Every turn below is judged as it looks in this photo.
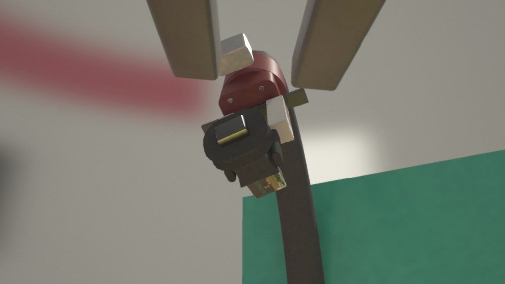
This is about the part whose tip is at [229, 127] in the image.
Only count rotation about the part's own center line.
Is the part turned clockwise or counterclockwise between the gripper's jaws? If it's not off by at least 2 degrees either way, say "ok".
counterclockwise
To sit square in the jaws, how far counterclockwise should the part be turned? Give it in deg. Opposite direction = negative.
-4
